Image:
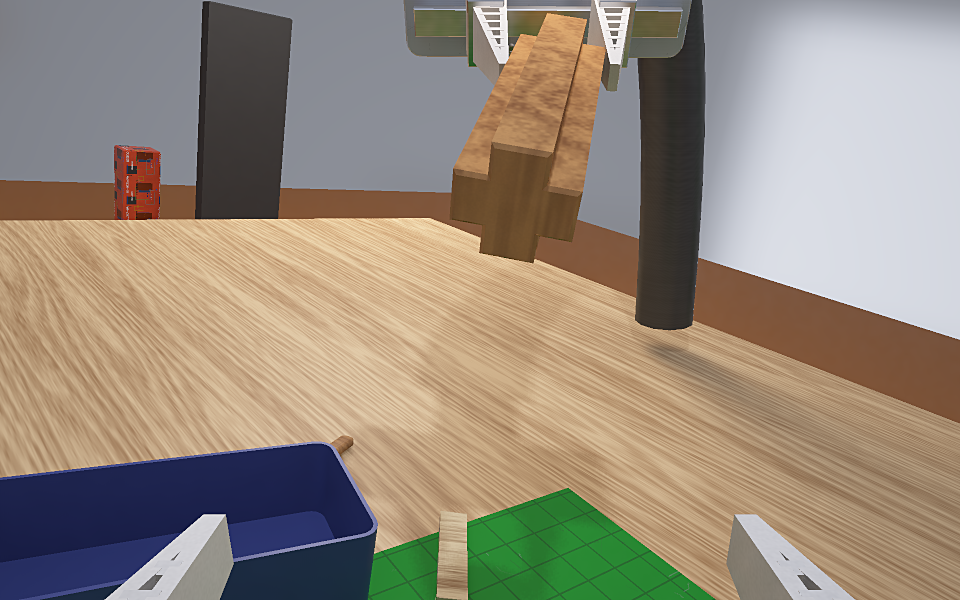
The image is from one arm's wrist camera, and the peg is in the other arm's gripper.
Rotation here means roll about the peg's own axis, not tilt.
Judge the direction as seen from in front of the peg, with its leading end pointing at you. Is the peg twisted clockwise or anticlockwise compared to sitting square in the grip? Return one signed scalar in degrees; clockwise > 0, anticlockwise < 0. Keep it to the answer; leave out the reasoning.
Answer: 5
